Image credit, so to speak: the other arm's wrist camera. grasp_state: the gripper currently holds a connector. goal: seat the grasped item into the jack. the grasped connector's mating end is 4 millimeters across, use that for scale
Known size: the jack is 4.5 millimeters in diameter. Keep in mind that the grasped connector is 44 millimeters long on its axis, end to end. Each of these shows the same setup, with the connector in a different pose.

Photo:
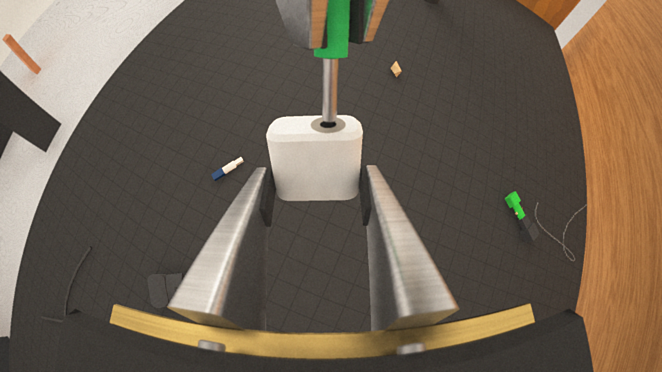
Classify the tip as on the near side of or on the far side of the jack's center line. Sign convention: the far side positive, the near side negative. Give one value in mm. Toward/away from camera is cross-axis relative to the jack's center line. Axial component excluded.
1.3
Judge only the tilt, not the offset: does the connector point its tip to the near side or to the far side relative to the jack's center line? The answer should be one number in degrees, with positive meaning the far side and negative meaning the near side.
-6
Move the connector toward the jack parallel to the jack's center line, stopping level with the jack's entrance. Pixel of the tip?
(329, 122)
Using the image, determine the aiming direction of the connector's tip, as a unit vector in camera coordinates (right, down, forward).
[-0.02, 0.81, 0.59]

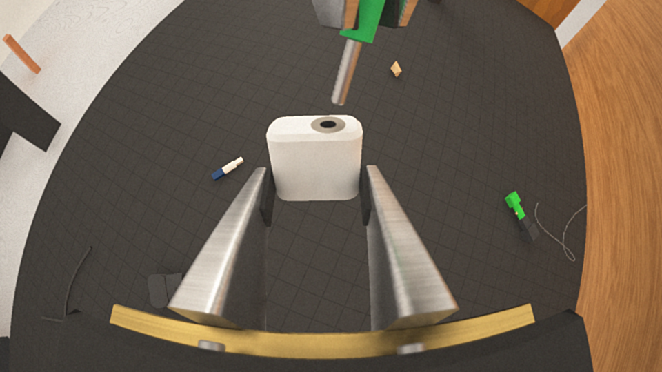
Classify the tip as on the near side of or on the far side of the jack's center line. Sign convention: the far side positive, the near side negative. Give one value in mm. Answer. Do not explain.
2.0
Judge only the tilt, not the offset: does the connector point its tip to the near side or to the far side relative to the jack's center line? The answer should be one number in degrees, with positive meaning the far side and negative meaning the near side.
-7
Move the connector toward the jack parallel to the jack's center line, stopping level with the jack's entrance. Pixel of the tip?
(337, 120)
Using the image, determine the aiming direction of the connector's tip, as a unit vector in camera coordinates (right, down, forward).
[-0.24, 0.79, 0.56]

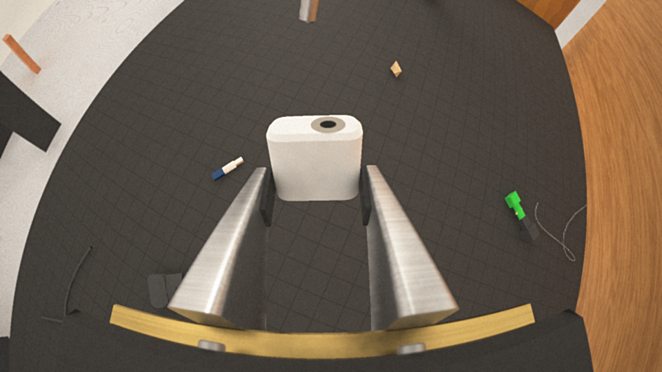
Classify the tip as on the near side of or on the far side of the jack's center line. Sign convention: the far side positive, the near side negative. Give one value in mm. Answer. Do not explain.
-0.6
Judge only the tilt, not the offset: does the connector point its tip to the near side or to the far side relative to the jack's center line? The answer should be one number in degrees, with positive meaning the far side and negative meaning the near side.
7
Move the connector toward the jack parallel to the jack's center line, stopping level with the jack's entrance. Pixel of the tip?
(312, 126)
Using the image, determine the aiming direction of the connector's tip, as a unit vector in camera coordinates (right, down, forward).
[-0.17, 0.66, 0.73]

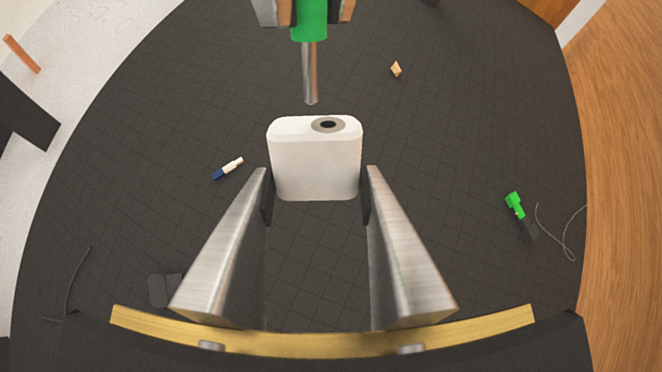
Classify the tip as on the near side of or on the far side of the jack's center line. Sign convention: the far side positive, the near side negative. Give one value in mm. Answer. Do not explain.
2.4
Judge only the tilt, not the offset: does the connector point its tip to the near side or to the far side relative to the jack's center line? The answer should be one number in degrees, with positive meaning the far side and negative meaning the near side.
6
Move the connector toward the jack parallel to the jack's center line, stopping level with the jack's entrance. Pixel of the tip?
(312, 120)
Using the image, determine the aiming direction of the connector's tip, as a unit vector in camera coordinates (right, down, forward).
[-0.01, 0.67, 0.74]

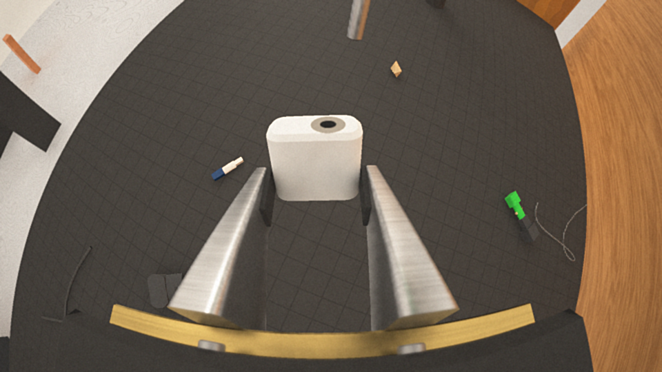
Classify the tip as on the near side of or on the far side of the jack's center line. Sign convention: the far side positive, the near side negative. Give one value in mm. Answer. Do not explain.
4.1
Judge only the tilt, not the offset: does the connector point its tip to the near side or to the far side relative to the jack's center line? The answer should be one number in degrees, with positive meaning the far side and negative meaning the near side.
12
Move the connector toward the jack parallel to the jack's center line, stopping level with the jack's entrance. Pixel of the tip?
(352, 117)
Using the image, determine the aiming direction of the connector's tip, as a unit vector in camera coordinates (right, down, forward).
[-0.13, 0.58, 0.80]

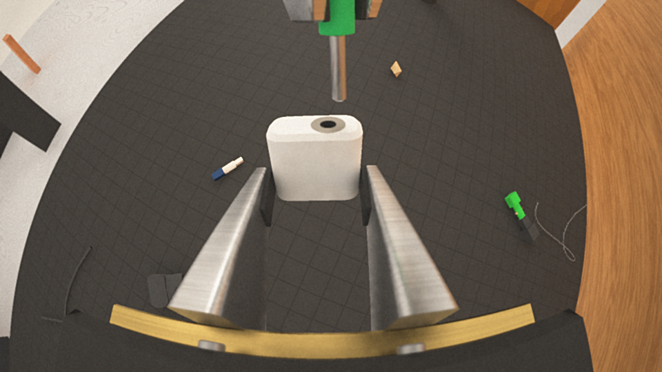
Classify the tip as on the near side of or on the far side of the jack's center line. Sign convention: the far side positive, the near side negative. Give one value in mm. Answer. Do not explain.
1.7
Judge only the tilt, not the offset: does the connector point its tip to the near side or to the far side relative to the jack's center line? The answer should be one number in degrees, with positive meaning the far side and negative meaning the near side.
1
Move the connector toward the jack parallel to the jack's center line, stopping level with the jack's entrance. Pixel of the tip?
(339, 121)
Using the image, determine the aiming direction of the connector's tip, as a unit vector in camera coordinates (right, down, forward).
[0.04, 0.73, 0.68]

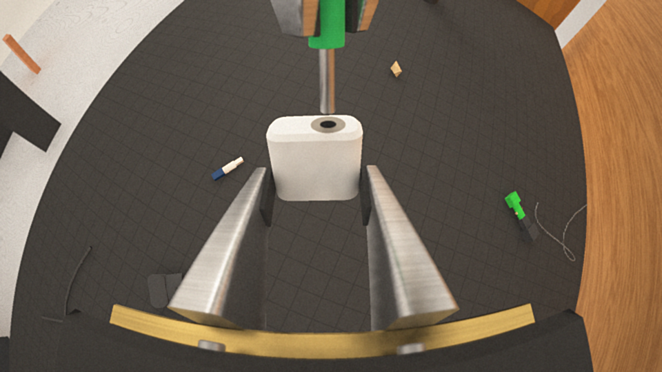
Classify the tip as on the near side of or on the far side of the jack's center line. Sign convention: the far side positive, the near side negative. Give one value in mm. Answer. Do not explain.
0.0
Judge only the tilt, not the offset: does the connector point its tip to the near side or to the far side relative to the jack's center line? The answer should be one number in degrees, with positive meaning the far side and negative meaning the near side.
0
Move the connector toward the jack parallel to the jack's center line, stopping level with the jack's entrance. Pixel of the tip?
(328, 124)
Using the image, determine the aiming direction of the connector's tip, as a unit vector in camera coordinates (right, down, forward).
[0.01, 0.75, 0.67]

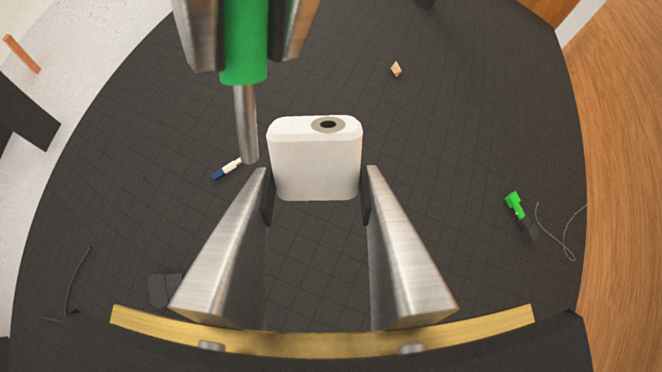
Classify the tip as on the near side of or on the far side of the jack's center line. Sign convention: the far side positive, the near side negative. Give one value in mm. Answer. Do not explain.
-16.3
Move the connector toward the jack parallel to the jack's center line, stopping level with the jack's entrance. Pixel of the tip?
(252, 169)
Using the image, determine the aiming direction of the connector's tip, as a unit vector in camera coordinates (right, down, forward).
[-0.10, 0.75, 0.65]
